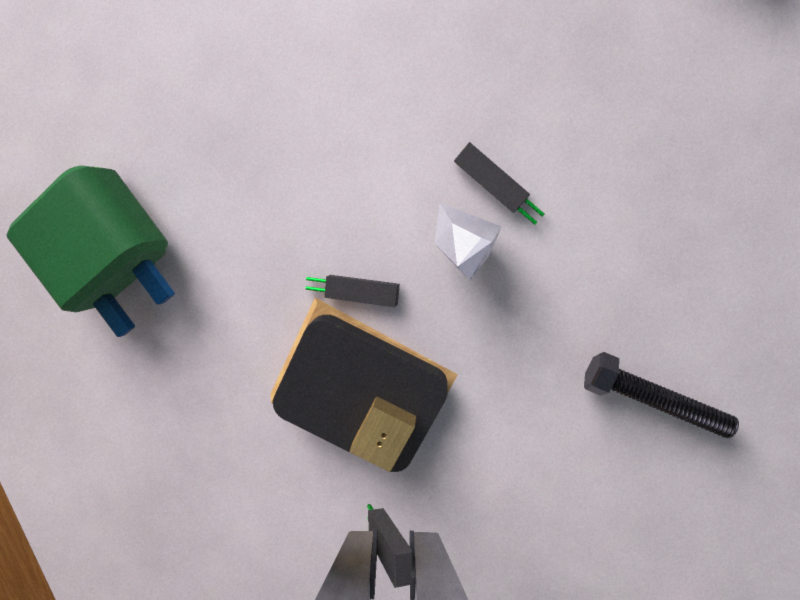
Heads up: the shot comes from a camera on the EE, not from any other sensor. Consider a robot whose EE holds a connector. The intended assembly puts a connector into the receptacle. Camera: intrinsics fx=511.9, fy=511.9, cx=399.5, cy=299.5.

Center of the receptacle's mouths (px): [381, 439]
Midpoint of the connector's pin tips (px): [369, 512]
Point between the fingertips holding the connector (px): [393, 540]
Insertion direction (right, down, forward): [0.09, -0.22, 0.97]
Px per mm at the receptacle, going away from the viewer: 2.7
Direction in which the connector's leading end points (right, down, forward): [-0.29, 0.01, 0.96]
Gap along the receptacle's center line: 27 mm
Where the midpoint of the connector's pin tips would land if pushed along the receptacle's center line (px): [380, 464]
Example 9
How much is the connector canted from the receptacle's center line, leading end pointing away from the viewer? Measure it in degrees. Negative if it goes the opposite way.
18
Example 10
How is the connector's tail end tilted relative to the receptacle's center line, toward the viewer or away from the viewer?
Toward
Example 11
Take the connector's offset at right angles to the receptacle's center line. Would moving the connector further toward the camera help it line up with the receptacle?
Yes
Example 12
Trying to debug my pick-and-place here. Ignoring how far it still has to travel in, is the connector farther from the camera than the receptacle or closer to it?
Farther
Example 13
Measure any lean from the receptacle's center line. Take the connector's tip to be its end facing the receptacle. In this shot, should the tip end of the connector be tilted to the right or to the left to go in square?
It should be tilted to the right.
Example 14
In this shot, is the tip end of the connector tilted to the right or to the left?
It's tilted to the left.
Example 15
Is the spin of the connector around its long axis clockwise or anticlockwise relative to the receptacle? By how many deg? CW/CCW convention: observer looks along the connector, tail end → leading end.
26° anticlockwise
